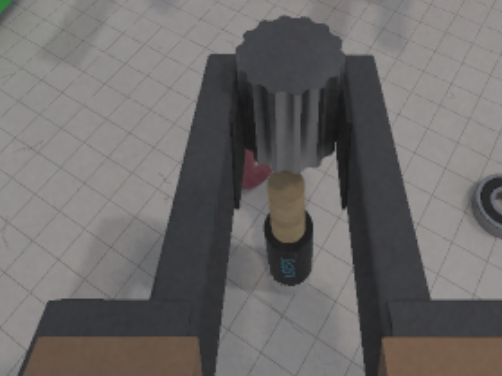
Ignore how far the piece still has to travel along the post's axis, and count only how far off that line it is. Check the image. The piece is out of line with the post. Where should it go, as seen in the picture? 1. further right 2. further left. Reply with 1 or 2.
2
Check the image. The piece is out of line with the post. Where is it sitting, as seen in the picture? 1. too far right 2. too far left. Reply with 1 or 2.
1
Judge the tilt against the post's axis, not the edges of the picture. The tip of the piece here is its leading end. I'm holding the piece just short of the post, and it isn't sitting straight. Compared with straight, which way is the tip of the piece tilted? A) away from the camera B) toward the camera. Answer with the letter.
B
